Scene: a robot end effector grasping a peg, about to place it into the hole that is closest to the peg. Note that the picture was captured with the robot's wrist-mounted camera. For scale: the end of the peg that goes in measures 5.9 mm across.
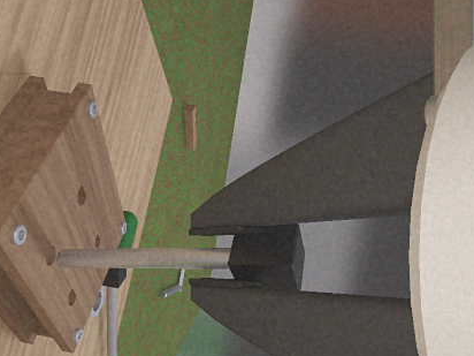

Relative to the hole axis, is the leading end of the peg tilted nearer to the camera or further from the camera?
further

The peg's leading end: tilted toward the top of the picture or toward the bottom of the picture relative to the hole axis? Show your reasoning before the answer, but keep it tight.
Leading end at [59, 258]
50 mm back along its center line: [207, 258]
If it were straight, that would be at [214, 288]
The difference has a component of 26.4 px toward the top of the picture
At about 3.48 px/mm, that's 26.4 / 3.48 = 7.6 mm
Its back end leans asin(7.6 / 50) = 9° that way, so its leading end points toward the bottom of the picture
Answer: down

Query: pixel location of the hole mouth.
[51, 255]

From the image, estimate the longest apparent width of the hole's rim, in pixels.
20

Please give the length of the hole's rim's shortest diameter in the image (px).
9

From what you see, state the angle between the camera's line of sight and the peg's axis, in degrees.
50

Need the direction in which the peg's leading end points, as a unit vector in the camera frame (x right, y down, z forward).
[-0.94, 0.00, 0.35]

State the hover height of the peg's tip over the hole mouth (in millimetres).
2.5

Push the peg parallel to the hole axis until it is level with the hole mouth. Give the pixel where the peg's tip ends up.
[51, 256]
